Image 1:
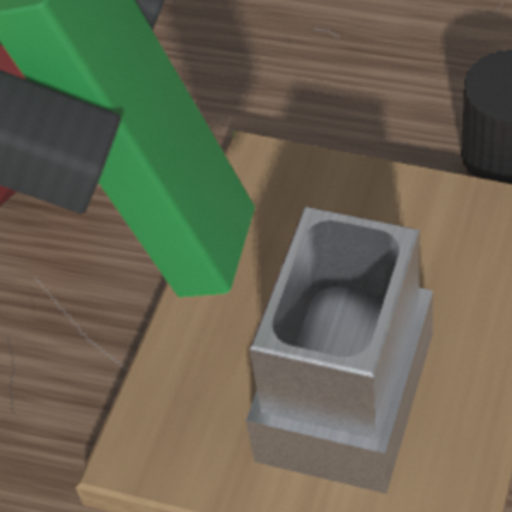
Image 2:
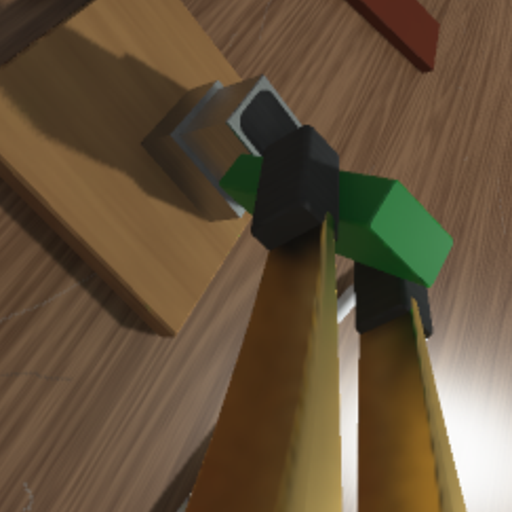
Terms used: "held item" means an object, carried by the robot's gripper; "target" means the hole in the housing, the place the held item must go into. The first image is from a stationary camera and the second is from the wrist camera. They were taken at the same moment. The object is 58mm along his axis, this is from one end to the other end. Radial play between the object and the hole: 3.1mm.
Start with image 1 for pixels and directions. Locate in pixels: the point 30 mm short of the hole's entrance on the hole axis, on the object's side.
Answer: [327, 164]
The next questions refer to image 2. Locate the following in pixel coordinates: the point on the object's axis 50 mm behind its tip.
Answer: [385, 226]
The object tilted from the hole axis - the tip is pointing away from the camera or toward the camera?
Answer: away
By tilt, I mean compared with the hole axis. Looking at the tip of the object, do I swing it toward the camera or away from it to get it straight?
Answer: Toward
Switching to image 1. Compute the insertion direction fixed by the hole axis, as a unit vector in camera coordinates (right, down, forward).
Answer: [0.02, 0.62, 0.78]
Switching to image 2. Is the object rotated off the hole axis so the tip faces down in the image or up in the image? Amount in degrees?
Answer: up, 10 degrees
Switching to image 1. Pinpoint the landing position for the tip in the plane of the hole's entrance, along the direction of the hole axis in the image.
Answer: [220, 267]
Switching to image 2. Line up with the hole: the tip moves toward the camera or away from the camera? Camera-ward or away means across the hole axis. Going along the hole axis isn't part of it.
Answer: away
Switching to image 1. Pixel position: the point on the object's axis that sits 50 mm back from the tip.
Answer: [63, 9]
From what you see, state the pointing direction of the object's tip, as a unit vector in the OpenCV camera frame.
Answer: [0.32, 0.66, 0.68]
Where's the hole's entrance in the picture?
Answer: [337, 286]
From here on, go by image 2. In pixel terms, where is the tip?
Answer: [254, 190]
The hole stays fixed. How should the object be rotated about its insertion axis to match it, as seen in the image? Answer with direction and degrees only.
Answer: clockwise 6 degrees
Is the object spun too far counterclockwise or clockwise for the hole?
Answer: Counterclockwise
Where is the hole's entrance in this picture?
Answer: [276, 135]
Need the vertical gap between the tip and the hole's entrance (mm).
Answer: 4.4 mm
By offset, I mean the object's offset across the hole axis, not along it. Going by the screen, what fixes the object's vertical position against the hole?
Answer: Bring it higher
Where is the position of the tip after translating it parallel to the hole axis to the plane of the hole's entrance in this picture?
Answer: [242, 192]
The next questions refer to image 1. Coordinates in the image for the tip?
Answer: [217, 250]
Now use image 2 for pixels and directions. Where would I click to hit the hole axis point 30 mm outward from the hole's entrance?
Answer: [361, 115]
